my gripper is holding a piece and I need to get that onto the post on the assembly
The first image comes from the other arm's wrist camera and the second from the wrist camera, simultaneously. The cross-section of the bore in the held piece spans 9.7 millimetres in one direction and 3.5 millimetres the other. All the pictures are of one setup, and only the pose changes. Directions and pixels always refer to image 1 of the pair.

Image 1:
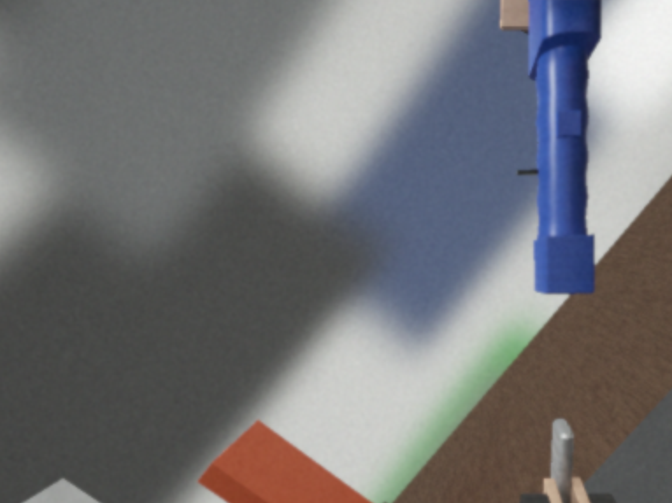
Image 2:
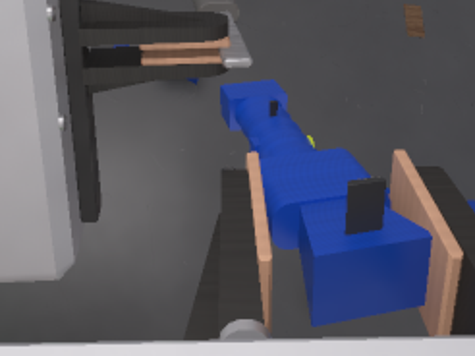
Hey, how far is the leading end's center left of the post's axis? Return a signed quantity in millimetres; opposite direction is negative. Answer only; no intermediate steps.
+1.2
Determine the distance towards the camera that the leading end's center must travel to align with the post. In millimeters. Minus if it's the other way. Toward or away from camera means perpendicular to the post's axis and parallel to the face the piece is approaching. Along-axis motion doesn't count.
-1.7
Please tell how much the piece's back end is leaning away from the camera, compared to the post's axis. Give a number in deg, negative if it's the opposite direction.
+5.9
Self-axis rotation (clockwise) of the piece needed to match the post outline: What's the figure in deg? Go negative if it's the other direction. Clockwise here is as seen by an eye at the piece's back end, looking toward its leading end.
0.0
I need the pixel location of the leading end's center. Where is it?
[562, 292]

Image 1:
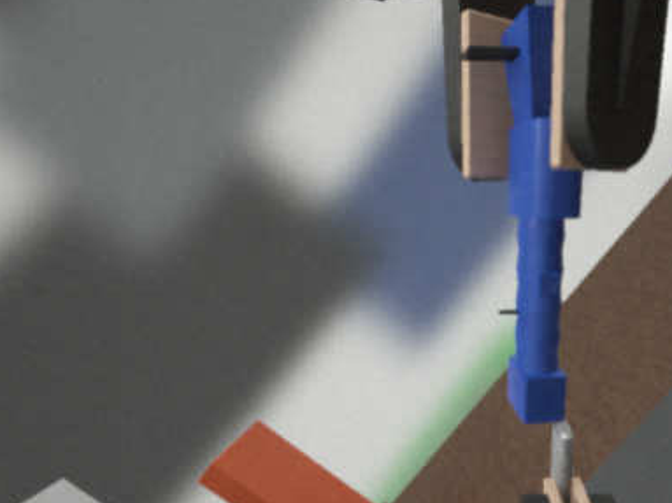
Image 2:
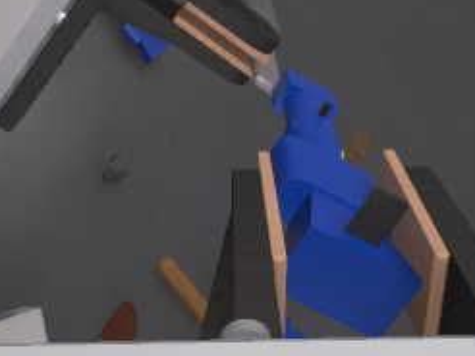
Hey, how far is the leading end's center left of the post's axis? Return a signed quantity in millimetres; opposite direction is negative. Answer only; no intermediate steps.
+5.7
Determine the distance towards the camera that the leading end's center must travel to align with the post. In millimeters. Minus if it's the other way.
+6.6
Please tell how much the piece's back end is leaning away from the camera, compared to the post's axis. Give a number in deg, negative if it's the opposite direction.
-2.1
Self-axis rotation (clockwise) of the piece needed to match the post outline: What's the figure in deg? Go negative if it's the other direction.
+8.1
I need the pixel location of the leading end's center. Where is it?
[534, 409]

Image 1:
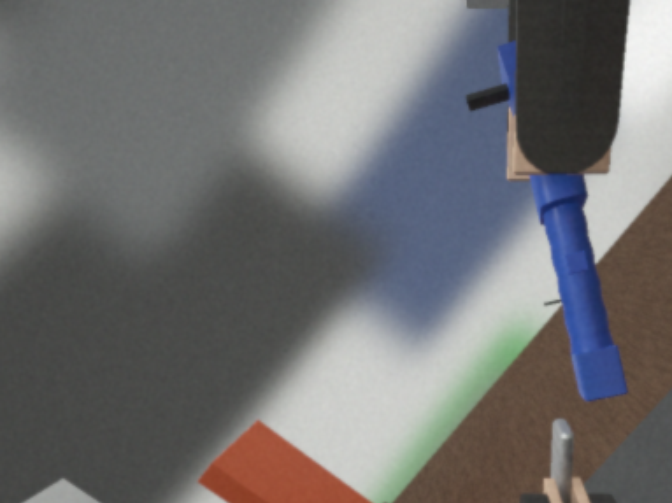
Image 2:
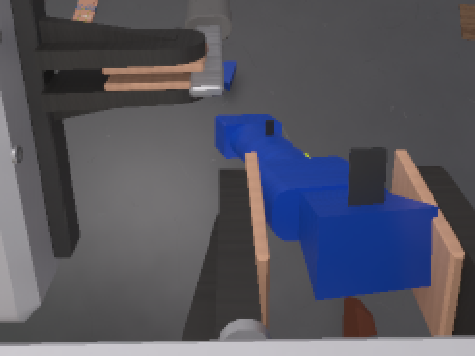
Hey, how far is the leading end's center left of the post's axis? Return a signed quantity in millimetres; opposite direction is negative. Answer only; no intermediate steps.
-7.2
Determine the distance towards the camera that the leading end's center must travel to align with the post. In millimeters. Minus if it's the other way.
+10.4
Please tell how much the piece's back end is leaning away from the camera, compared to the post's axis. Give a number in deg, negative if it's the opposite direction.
+11.8
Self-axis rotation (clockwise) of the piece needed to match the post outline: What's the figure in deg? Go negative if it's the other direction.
-6.1
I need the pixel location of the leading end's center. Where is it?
[602, 394]

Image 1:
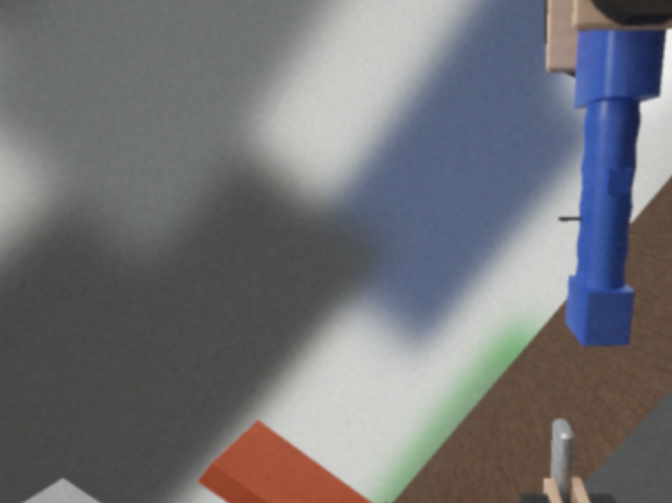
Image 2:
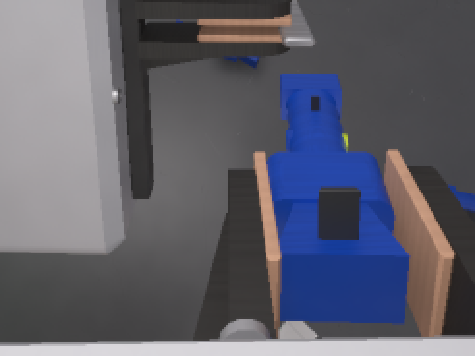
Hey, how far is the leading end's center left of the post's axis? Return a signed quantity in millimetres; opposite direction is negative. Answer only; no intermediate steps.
-5.0
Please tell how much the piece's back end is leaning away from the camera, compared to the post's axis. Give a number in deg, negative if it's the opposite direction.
-4.5
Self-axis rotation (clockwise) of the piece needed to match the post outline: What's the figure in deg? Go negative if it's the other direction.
+1.7
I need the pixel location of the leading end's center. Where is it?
[595, 333]

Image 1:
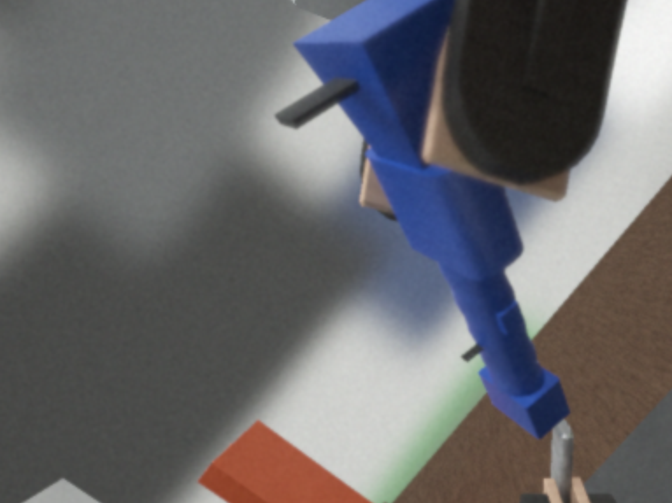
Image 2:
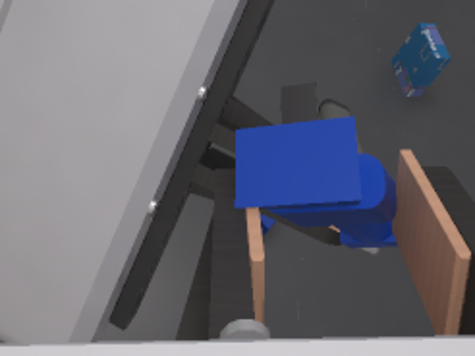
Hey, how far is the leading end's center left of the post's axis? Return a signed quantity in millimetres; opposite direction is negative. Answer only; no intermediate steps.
+6.3
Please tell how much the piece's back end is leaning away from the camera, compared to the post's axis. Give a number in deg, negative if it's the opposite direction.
-30.8
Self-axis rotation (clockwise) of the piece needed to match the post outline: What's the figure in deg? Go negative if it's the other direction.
+31.4
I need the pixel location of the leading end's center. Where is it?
[530, 408]

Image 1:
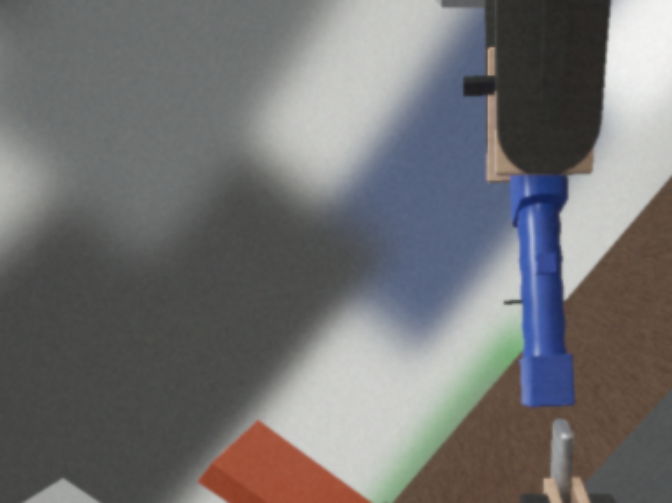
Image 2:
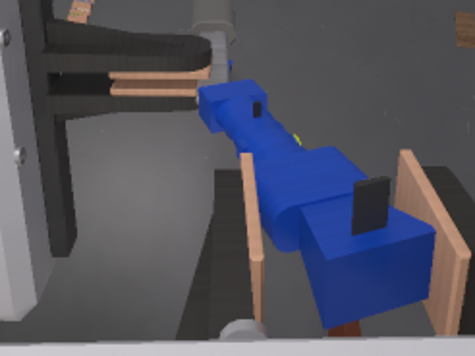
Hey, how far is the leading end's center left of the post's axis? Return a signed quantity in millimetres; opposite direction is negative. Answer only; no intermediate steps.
+3.2
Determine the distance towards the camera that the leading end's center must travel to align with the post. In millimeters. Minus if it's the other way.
+2.6
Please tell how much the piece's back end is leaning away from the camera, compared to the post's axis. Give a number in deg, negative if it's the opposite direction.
+17.9
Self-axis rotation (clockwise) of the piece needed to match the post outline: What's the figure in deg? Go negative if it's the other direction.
+0.4
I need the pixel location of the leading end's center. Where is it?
[547, 405]
